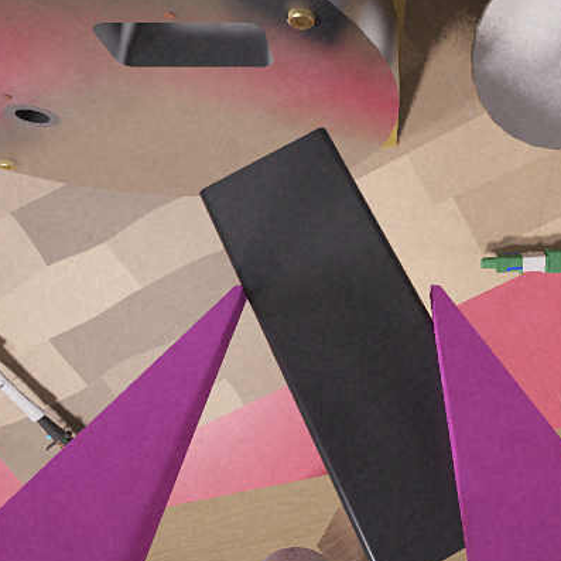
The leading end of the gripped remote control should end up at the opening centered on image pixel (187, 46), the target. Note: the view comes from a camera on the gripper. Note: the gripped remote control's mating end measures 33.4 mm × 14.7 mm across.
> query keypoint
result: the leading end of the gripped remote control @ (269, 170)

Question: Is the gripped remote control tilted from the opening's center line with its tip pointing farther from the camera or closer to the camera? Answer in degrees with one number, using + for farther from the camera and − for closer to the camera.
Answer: 11.7

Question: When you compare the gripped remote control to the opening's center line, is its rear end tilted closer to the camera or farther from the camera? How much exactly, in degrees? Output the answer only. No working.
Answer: Closer, 11.7°

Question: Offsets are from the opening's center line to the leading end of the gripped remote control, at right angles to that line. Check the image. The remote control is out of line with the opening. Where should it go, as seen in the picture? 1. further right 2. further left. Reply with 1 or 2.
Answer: 2

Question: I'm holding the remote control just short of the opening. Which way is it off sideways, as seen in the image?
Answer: Right.

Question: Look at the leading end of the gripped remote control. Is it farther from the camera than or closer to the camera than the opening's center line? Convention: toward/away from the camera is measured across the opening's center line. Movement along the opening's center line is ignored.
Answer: Farther

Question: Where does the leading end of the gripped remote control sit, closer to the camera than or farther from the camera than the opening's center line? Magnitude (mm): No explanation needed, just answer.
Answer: Farther, 16 mm

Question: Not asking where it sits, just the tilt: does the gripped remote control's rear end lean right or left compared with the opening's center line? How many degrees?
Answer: Right, 25.6°

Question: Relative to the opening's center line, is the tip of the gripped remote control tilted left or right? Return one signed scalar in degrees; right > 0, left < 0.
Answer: -25.6

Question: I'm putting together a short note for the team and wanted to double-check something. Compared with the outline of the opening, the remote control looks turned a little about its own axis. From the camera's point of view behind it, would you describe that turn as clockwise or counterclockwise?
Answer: Counterclockwise

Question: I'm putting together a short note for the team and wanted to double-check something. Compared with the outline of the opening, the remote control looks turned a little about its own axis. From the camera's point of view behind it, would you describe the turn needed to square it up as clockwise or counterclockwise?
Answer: Clockwise

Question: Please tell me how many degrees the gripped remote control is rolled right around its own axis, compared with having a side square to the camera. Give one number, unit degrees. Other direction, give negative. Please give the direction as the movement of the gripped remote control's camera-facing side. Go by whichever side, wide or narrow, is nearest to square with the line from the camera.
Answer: -4.2

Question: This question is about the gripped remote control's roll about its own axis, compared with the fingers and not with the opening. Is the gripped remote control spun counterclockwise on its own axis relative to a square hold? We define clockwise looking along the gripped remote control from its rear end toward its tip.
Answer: Yes
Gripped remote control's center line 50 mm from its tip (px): (363, 354)
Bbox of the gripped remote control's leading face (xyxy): [196, 124, 335, 211]
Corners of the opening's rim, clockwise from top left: (86, 22), (261, 22), (276, 67), (121, 67)
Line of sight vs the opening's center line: 59.3°
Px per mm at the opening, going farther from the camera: 2.5
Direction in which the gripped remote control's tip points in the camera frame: [-0.47, -0.83, 0.30]
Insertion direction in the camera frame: [0.00, -0.96, 0.27]
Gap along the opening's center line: 21 mm
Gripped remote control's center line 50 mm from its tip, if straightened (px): (258, 382)
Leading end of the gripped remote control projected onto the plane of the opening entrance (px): (273, 92)
